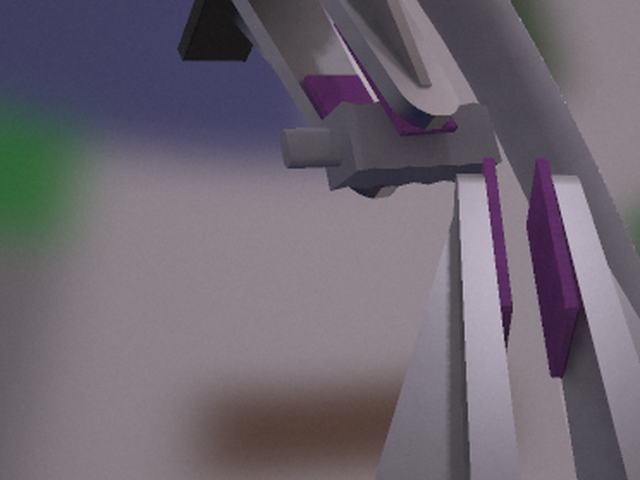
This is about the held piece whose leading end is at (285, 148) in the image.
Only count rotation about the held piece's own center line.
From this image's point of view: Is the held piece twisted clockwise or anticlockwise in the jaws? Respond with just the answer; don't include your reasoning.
Clockwise
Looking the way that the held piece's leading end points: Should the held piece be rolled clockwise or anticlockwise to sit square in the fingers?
Clockwise
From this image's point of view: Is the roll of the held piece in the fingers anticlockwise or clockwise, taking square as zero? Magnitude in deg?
Clockwise, 18.3°
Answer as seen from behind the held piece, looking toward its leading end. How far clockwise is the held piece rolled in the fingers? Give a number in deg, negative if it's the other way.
-18.3
